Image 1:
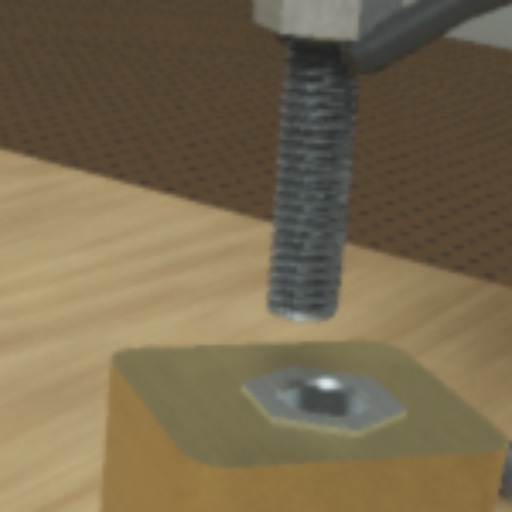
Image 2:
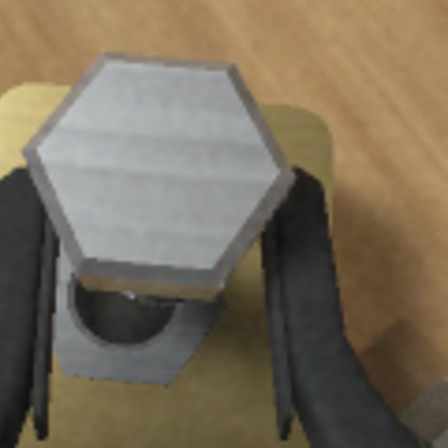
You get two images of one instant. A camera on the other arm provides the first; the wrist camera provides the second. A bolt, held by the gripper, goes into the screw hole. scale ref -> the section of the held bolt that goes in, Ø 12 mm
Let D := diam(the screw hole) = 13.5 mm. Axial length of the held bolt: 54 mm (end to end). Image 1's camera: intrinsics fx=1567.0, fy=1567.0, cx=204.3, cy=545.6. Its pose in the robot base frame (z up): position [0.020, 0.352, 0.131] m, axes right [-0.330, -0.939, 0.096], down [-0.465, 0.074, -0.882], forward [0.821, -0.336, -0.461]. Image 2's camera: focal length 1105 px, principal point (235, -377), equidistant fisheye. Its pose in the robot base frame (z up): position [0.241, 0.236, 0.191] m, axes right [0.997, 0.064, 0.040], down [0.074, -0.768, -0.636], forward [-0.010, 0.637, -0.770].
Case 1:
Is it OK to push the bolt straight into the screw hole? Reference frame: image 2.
Not yet. Tilt the bolt's tail end 2° down in the image, pivoting on its tip. Shift the bolt 4.8 mm left and 3.6 mm down in the image. Then push it straight in.
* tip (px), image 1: (301, 310)
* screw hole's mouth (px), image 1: (324, 396)
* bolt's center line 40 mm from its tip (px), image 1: (324, 51)
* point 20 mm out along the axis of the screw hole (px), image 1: (341, 277)
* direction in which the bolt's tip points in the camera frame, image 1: [-0.05, 0.89, 0.46]
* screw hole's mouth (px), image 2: (124, 296)
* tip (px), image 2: (159, 262)
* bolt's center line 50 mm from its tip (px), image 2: (157, 174)
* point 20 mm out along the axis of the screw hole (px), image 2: (115, 283)
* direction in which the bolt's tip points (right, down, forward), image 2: [-0.06, 0.66, 0.75]
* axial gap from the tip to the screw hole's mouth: 13.0 mm
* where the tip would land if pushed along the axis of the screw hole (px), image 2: (161, 272)
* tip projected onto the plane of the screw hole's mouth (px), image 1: (291, 386)

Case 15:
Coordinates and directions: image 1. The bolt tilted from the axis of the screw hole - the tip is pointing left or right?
right

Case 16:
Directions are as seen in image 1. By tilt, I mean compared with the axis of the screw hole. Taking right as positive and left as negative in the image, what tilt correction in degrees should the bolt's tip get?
-2°
